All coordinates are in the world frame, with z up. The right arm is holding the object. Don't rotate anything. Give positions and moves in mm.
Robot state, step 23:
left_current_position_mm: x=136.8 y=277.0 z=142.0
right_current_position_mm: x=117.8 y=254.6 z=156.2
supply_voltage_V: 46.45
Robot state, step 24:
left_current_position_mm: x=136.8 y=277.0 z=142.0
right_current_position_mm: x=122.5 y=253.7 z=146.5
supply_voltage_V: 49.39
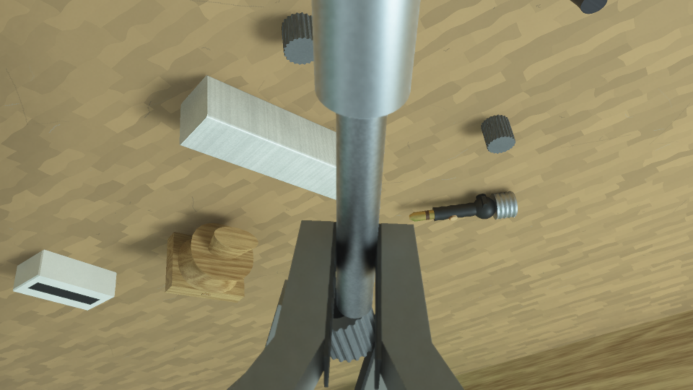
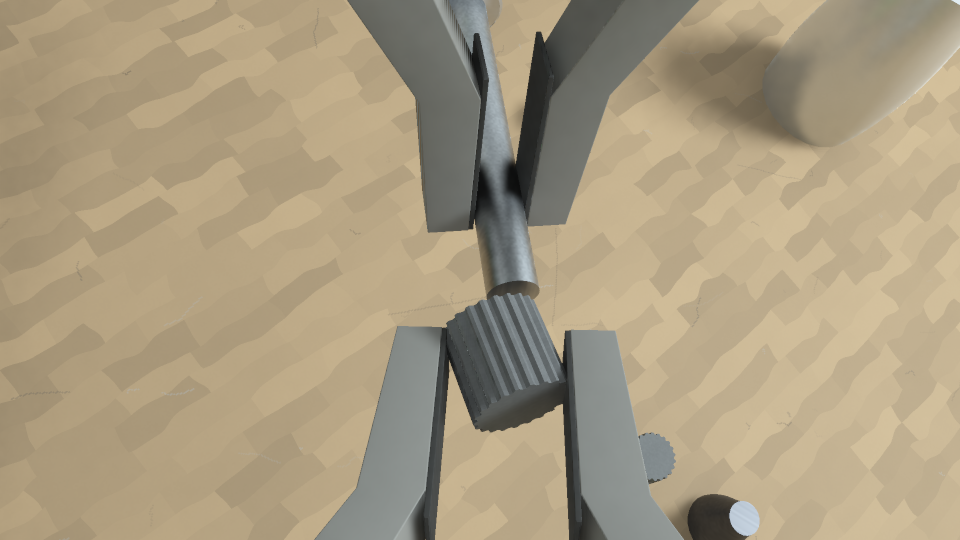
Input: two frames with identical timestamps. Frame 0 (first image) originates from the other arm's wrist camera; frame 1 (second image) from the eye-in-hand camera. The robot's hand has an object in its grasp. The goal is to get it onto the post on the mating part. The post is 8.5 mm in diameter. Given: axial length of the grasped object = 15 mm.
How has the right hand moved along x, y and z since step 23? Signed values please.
x=4.7 y=-0.9 z=-9.7
